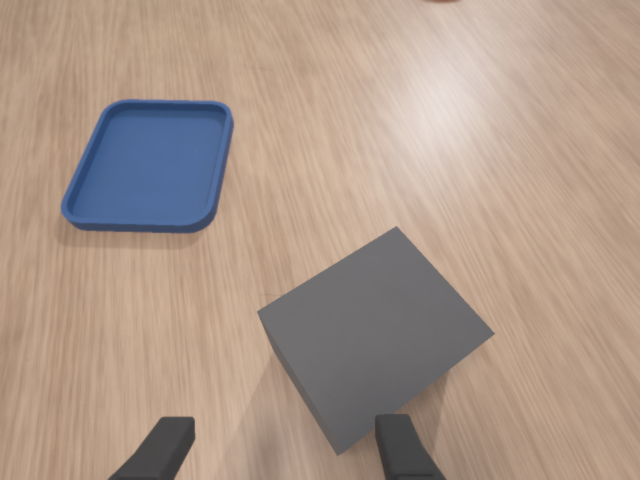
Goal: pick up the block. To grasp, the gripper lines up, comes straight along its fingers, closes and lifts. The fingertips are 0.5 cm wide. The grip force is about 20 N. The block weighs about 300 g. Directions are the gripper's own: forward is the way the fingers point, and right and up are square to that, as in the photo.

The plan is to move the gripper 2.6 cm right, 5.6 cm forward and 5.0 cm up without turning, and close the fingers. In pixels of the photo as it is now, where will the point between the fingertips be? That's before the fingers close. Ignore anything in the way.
[359, 233]

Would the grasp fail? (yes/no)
yes
